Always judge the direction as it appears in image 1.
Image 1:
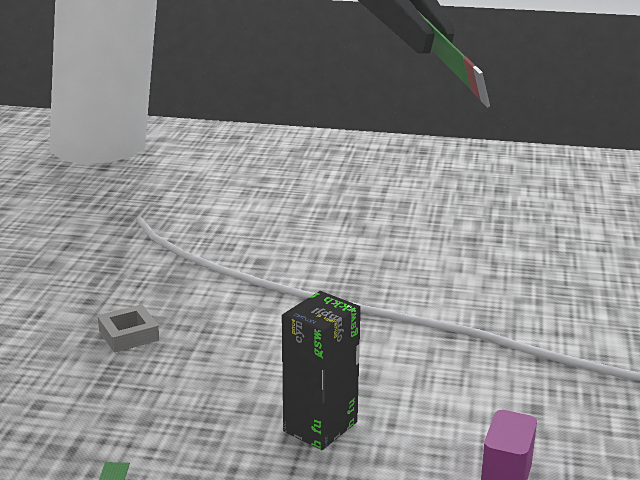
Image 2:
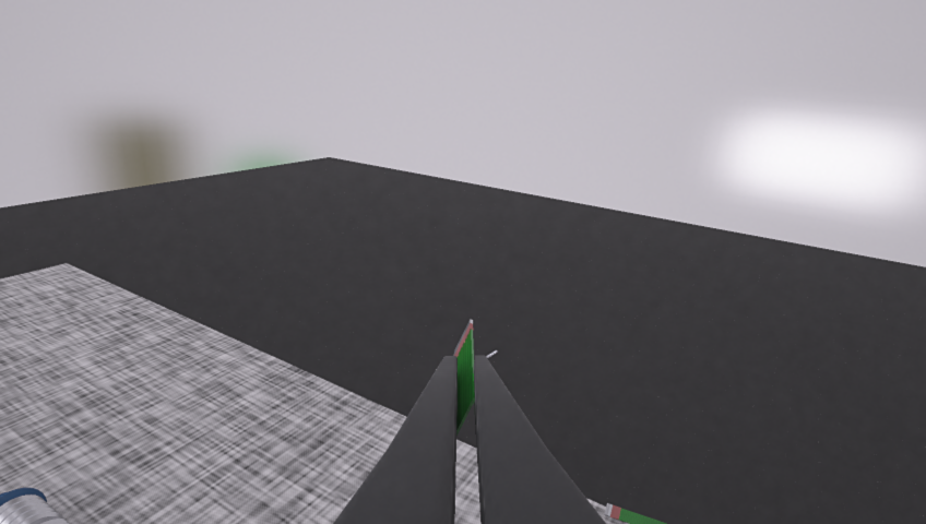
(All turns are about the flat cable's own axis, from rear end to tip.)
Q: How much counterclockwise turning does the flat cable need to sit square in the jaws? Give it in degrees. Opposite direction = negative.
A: -26
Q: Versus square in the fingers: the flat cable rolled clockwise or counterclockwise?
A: Counterclockwise
